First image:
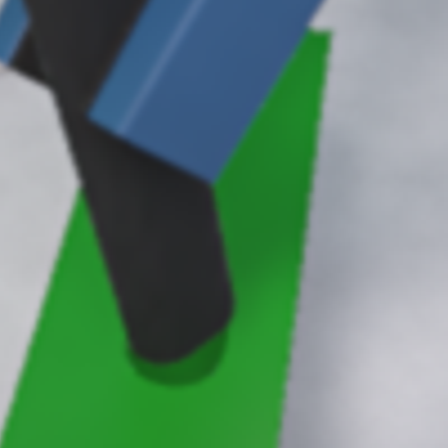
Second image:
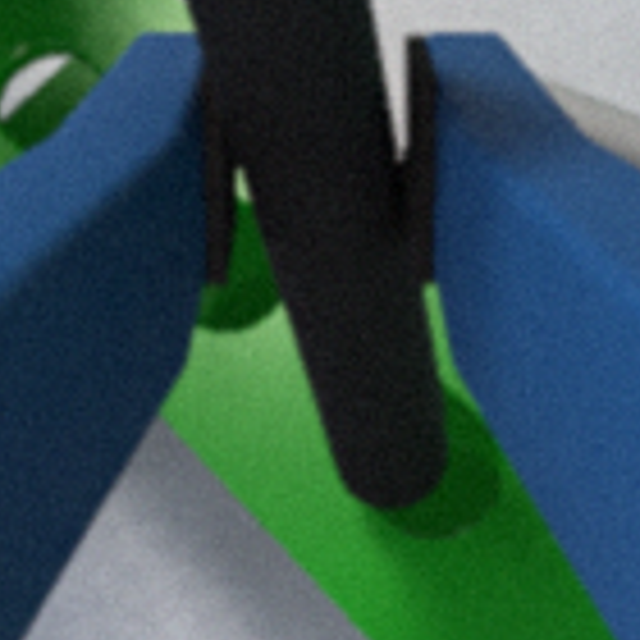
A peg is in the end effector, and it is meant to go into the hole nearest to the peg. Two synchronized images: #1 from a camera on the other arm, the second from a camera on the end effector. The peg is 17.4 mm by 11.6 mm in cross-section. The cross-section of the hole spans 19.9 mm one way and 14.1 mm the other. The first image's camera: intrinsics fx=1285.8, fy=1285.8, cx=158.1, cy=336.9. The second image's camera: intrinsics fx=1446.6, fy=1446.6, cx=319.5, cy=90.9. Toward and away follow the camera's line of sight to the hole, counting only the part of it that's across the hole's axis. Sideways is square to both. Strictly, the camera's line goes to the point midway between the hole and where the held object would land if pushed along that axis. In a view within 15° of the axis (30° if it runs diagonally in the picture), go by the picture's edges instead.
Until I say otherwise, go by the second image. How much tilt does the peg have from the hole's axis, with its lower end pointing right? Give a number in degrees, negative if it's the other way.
-7.7
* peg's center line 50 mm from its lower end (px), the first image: (115, 56)
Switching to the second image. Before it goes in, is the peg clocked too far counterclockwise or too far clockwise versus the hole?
clockwise
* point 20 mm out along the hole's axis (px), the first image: (180, 236)
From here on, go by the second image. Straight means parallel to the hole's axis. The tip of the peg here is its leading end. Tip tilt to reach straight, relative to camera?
7.2° away from the camera.
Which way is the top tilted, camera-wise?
Away from the camera.
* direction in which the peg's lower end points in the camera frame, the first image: [0.17, 0.61, 0.78]
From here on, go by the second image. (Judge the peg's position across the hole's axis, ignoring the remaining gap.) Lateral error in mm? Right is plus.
-1.3 mm
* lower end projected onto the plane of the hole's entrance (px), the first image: (181, 341)
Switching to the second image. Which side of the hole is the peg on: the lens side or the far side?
the far side
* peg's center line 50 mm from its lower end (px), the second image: (318, 138)
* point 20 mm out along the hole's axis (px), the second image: (380, 388)
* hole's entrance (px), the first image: (177, 332)
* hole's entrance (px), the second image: (414, 448)
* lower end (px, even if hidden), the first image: (182, 323)
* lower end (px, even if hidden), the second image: (391, 433)
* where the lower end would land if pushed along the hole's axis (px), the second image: (397, 444)
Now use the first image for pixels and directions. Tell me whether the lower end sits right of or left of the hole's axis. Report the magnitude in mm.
right, 0.7 mm
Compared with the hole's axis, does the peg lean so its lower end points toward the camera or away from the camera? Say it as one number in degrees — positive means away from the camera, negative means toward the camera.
3.5
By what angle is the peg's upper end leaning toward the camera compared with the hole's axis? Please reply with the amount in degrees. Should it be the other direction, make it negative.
3.5
